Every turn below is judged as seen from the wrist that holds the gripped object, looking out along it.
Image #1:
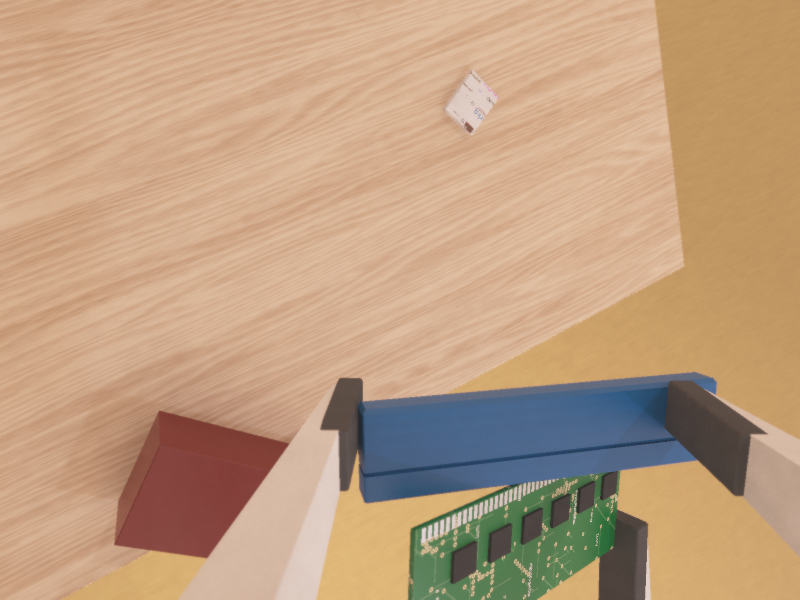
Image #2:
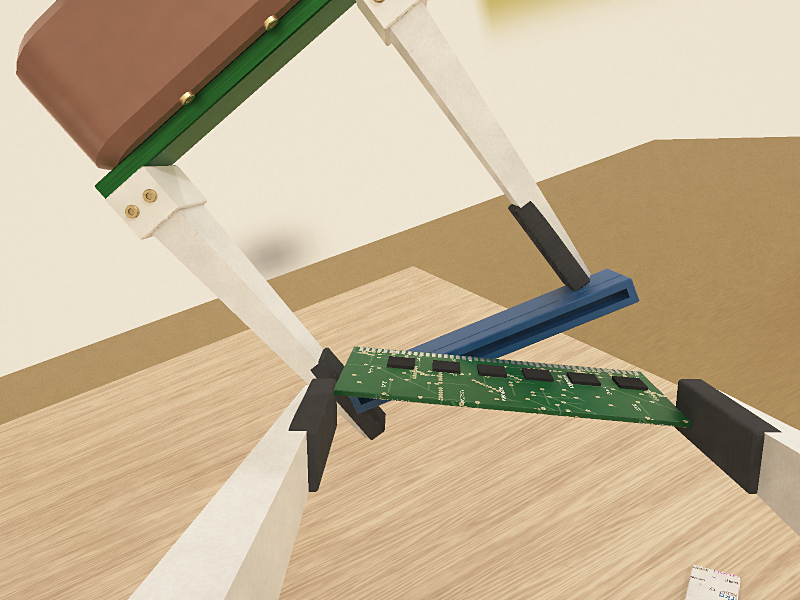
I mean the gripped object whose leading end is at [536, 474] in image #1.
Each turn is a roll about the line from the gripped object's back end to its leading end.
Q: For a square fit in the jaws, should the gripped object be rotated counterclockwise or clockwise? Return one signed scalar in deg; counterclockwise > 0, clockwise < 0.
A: 4
